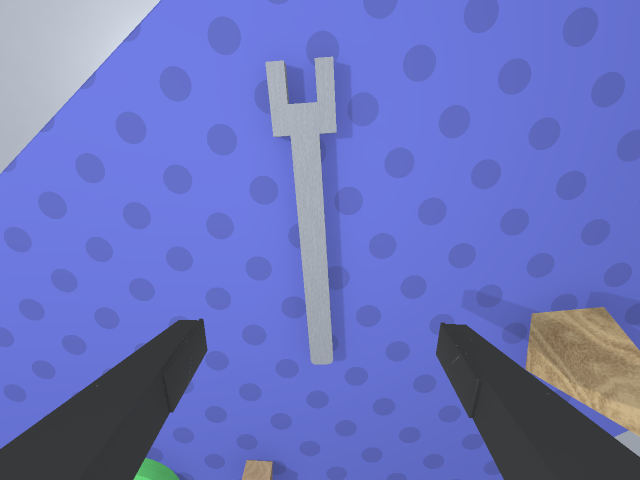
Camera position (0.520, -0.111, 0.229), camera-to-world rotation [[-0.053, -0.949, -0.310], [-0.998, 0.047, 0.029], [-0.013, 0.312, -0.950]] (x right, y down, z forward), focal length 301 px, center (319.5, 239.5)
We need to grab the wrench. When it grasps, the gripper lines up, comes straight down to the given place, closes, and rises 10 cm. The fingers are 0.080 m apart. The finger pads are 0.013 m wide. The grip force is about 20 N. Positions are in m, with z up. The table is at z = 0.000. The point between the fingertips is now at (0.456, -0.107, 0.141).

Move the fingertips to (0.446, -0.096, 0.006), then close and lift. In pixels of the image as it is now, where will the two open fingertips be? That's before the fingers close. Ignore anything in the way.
(258, 240) and (360, 241)

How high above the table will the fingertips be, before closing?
0.006 m

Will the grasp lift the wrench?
Yes.

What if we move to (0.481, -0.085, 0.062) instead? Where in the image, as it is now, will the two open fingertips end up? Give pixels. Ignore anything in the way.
(212, 215) and (352, 216)

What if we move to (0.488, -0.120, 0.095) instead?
(261, 212) and (436, 214)
